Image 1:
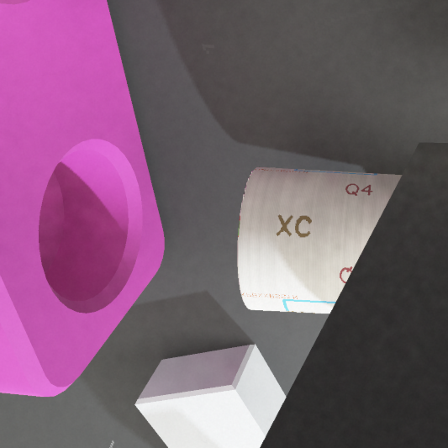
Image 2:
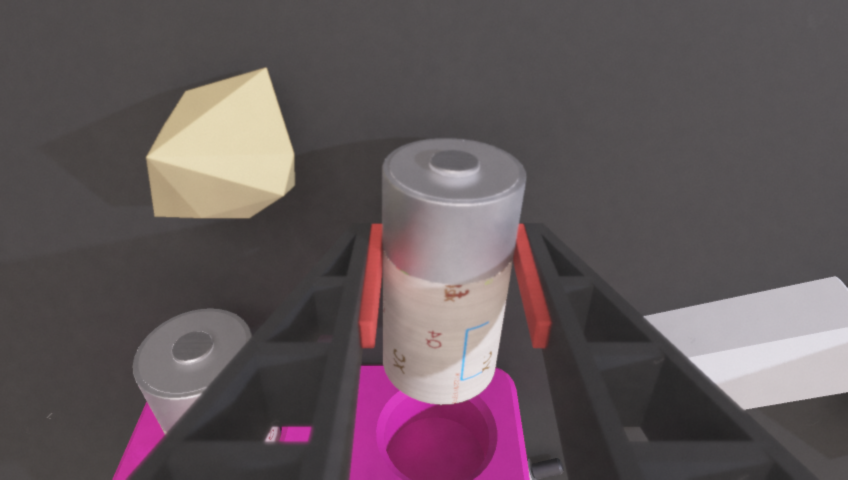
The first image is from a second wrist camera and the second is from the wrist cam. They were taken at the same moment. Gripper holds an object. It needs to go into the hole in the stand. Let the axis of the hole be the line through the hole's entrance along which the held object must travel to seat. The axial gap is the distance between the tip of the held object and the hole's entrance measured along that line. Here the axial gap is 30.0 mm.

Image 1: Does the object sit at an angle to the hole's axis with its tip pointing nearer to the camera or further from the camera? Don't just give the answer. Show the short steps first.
If it were straight, the object would be seen about 72° from end-on
It's seen about 77° from end-on
Its tail end leans 77 - 72 = 5° further from the camera, so its tip points nearer to the camera
Answer: nearer

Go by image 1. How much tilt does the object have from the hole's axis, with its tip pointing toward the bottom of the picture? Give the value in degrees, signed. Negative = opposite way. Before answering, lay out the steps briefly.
Tip at (254, 238)
10 mm back along its center line: (309, 241)
If it were straight, that would be at (308, 242)
The difference has a component of 1.2 px toward the top of the picture
At about 5.48 px/mm, that's 1.2 / 5.48 = 0.2 mm
Its tail end leans asin(0.2 / 10) = 1° that way, so its tip points toward the bottom of the picture
Answer: 1
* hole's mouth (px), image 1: (97, 226)
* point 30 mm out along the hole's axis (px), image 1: (254, 238)
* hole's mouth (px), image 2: (436, 430)
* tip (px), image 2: (438, 359)
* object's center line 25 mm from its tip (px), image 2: (445, 275)
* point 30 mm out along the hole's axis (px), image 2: (438, 359)
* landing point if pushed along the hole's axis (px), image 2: (436, 430)
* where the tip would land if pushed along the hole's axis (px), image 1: (97, 226)
